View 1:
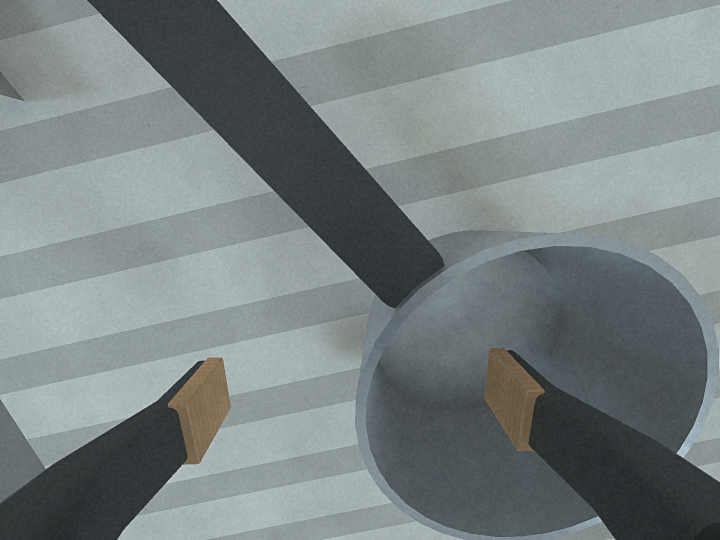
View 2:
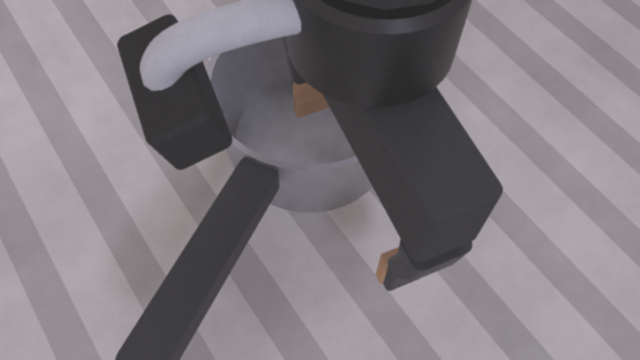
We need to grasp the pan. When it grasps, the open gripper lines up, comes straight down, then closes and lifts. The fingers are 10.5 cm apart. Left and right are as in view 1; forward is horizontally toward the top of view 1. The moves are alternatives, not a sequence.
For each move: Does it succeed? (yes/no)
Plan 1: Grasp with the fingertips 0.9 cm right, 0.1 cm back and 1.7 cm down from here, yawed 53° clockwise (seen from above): no
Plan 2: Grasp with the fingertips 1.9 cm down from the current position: yes
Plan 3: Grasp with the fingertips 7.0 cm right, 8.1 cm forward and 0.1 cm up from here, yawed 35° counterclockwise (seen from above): no
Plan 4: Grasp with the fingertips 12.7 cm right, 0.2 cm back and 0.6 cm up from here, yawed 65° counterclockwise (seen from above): no
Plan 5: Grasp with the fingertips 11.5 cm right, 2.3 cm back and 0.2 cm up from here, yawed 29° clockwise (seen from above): yes
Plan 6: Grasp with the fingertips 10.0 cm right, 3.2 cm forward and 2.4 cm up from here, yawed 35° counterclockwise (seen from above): no
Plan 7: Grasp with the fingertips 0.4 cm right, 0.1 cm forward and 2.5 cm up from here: no
